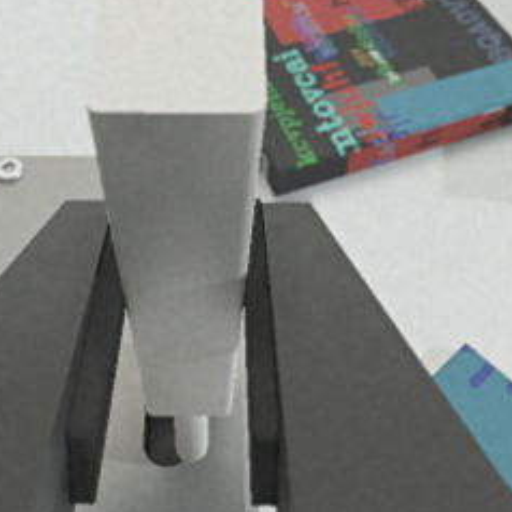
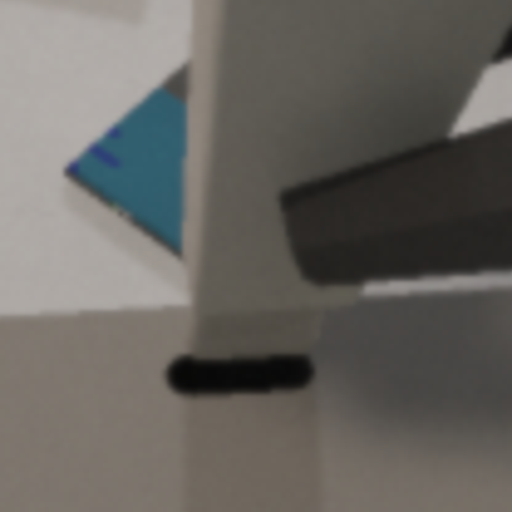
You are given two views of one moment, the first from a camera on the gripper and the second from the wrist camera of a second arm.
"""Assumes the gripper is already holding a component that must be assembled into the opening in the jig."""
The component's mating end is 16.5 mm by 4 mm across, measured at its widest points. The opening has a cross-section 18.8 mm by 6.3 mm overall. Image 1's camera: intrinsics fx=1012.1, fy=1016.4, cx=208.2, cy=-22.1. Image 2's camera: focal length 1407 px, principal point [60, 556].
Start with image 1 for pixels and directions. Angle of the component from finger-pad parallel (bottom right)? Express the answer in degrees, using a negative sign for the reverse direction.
0

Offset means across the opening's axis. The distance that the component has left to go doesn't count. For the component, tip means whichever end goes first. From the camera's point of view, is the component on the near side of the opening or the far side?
The near side.

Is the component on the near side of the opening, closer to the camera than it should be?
Yes
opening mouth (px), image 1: [169, 396]
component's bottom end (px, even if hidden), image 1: [192, 402]
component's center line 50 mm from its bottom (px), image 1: [185, 144]
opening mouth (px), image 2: [239, 372]
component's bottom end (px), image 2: [249, 343]
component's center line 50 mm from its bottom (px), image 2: [332, 46]
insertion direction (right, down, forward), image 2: [-0.03, 0.42, 0.91]
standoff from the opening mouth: 1.4 mm
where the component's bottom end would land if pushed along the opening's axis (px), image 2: [248, 350]
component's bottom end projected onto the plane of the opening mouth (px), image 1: [192, 408]
